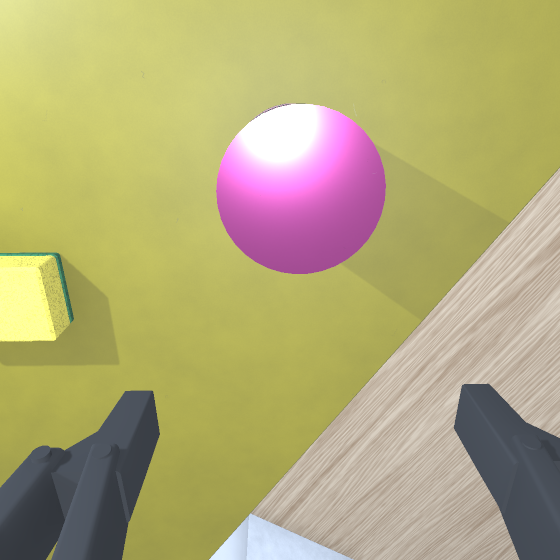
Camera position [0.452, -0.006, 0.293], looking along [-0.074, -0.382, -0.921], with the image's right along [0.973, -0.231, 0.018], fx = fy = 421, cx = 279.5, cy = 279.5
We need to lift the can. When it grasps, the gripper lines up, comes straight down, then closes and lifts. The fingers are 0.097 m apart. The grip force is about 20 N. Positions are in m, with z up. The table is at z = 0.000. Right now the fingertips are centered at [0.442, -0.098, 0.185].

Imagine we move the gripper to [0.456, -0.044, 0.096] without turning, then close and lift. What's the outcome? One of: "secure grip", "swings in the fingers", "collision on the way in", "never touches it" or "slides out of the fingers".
secure grip

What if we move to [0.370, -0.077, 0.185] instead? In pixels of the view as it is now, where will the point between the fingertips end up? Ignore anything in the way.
[70, 404]

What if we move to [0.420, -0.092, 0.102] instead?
[249, 299]
